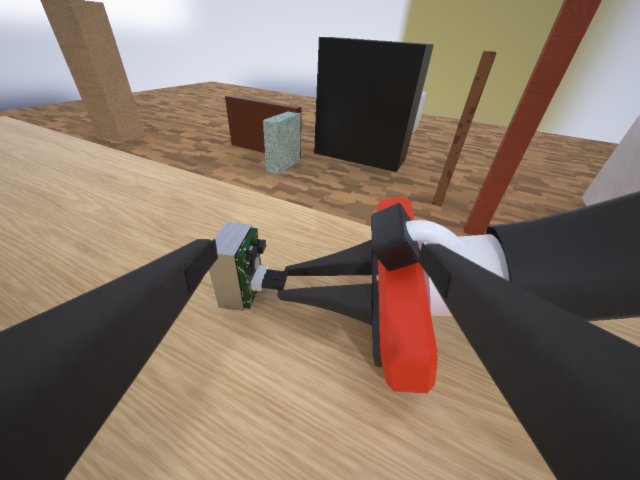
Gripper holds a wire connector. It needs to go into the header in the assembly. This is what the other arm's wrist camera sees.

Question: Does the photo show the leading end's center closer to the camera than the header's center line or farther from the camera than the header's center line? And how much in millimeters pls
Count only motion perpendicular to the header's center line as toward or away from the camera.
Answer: Unclear from this view: probably between 10.0 mm closer and 5.0 mm farther. I'd look again from closer, or from another side.

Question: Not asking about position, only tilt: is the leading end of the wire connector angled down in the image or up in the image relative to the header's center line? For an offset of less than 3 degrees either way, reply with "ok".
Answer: ok
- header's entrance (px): (264, 278)
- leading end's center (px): (264, 278)
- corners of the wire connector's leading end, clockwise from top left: (267, 269), (267, 272), (261, 287), (261, 284)
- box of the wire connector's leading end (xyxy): [261, 269, 267, 287]
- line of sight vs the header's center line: 76 degrees
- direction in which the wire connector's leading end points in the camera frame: [-0.99, -0.11, 0.06]

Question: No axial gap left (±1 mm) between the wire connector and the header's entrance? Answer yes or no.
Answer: yes
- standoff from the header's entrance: 0.2 mm
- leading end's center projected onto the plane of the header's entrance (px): (264, 278)
